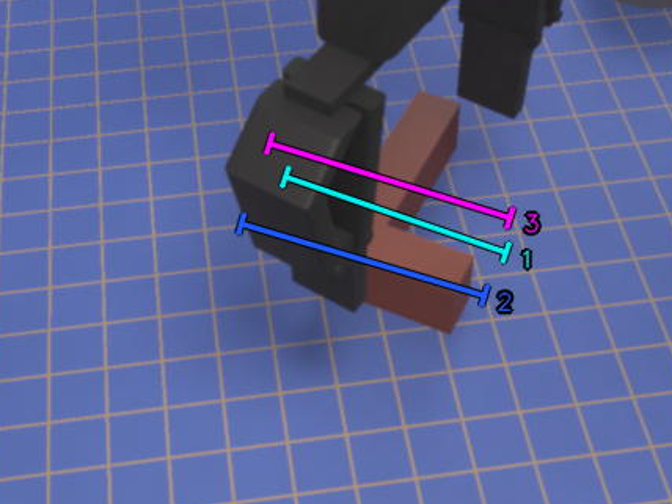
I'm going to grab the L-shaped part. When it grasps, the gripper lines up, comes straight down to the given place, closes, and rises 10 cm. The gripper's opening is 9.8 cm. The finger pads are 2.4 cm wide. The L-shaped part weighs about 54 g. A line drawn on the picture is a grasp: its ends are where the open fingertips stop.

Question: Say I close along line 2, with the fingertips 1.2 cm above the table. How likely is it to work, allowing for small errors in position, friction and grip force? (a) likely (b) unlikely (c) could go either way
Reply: a
